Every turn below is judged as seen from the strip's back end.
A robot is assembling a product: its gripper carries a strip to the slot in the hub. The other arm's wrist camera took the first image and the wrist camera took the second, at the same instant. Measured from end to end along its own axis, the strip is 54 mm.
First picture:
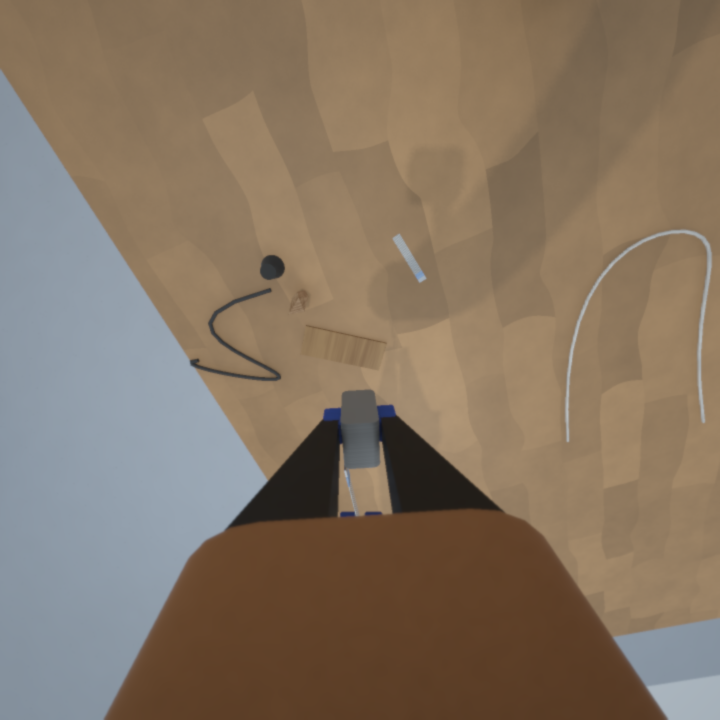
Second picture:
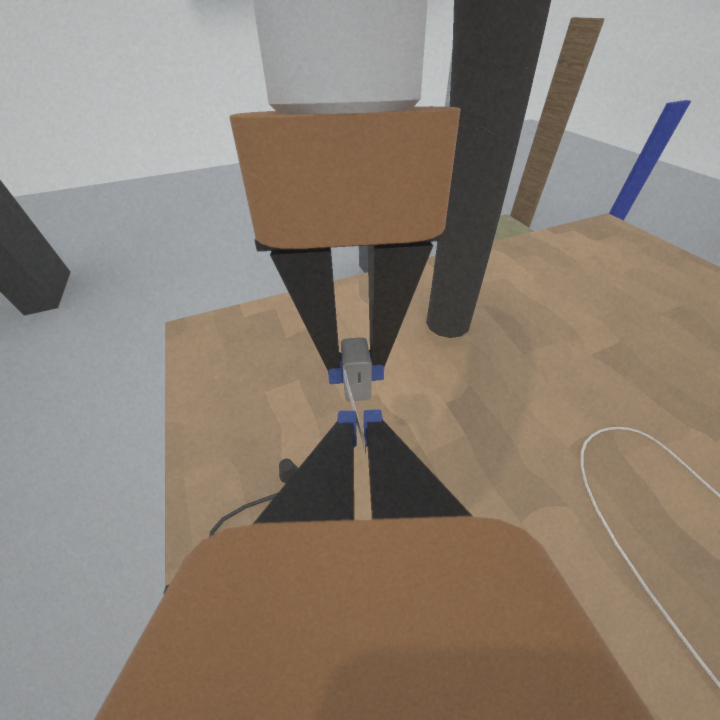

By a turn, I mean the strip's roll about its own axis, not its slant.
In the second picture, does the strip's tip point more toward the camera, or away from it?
Away
